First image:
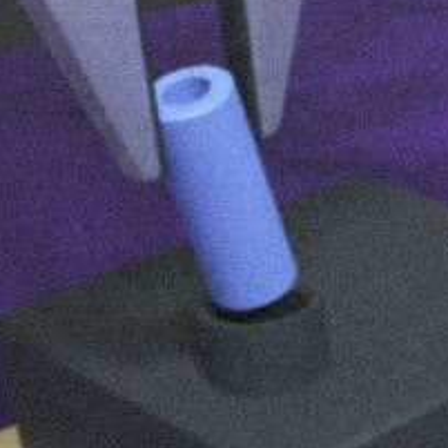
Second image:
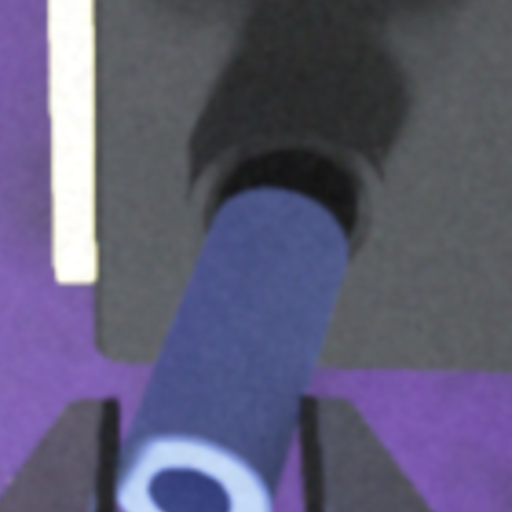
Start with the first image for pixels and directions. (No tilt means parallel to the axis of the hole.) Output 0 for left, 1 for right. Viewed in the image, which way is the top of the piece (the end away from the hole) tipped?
0
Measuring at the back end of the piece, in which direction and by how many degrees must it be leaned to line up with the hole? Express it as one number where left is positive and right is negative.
-9°
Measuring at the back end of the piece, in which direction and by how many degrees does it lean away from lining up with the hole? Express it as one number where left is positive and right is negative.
+9°
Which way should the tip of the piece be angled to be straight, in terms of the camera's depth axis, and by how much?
Toward the camera, 12°
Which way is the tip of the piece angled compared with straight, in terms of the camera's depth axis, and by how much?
Away from the camera, 12°
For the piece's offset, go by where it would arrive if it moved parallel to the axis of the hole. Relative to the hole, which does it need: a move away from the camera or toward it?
away
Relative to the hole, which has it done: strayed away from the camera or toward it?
toward
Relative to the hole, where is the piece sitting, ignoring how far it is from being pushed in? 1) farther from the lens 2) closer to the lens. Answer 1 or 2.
2
